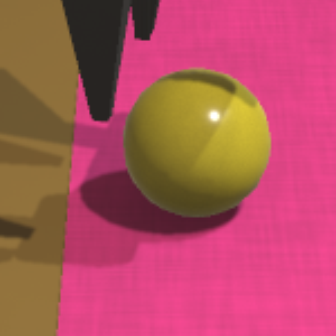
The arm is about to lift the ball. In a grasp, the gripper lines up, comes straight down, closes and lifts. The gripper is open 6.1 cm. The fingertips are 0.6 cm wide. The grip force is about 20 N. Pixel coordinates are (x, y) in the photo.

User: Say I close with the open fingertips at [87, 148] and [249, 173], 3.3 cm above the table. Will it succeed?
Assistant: No.
